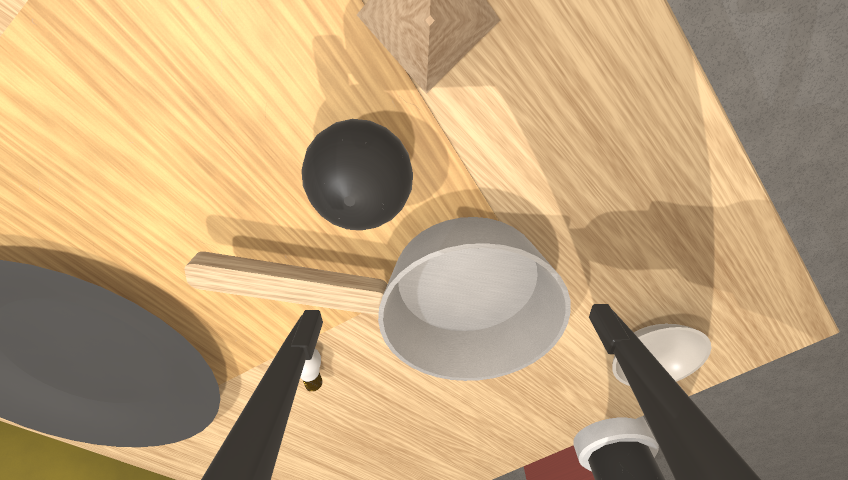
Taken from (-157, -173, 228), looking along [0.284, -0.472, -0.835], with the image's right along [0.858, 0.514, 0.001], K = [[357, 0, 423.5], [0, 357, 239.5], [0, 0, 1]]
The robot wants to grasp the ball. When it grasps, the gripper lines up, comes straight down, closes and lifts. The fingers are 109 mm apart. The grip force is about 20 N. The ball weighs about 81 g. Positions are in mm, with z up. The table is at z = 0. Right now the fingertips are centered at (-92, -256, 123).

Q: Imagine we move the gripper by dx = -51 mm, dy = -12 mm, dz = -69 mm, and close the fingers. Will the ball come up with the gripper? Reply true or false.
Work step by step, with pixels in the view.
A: Open fingertips: (256, 203) and (456, 198)
Their height above the table: 55 mm
Way in: clear.
The fingers overlap it by 9 mm from their tips.
They meet a corner or a slope.
That's too steep for friction to hold.
Answer: false

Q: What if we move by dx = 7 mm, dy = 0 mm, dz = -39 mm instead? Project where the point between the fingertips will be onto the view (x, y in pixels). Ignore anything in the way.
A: (461, 263)

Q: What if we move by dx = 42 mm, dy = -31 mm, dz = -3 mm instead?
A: (490, 380)

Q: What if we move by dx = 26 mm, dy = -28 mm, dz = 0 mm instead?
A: (468, 371)

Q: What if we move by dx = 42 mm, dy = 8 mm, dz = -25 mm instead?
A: (531, 297)
